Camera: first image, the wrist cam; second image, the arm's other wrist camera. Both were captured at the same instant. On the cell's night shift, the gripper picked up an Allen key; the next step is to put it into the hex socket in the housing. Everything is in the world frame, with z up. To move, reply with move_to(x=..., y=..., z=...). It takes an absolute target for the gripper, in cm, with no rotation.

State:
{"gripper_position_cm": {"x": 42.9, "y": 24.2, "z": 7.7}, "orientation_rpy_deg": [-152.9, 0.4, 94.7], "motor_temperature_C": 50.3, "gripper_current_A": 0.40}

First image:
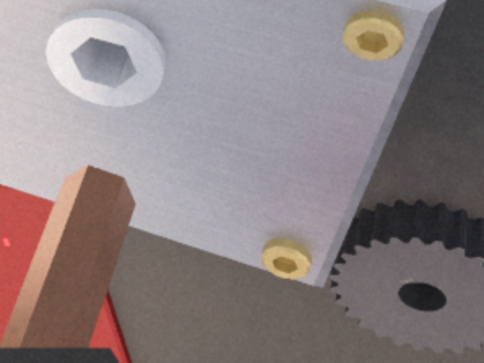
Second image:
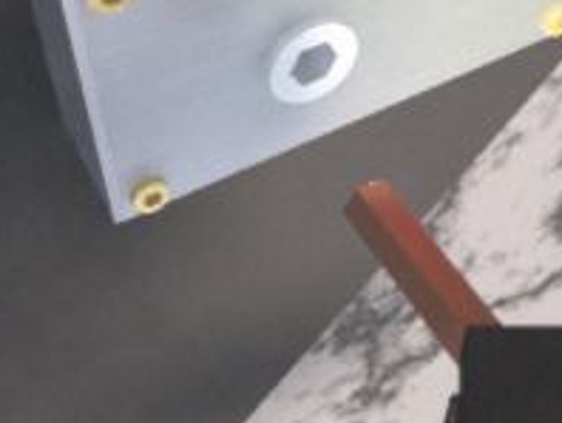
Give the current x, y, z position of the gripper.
{"x": 42.9, "y": 24.2, "z": 7.7}
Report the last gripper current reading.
0.40 A
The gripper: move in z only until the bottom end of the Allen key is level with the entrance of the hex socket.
move_to(x=42.9, y=24.2, z=5.5)
